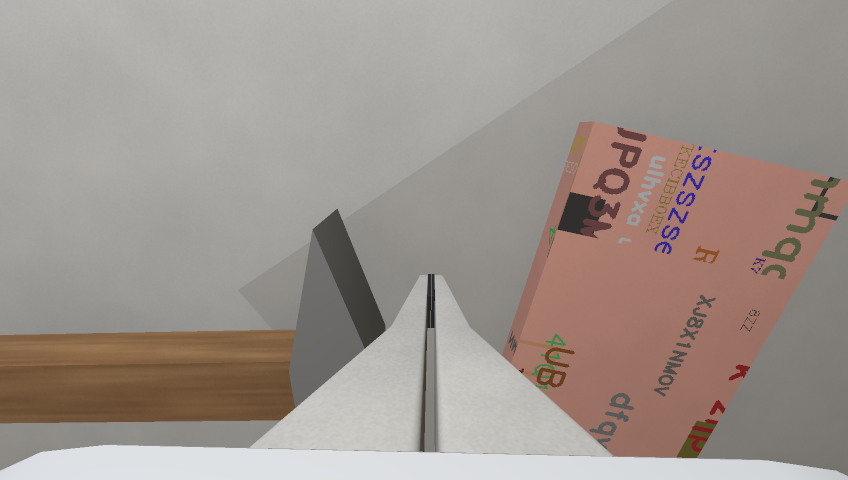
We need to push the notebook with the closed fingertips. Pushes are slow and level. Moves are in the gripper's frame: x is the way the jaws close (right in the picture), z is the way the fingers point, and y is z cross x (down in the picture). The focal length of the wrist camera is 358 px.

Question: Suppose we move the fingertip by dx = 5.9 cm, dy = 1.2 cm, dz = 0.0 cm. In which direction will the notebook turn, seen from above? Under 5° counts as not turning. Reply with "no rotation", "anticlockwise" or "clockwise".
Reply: no rotation
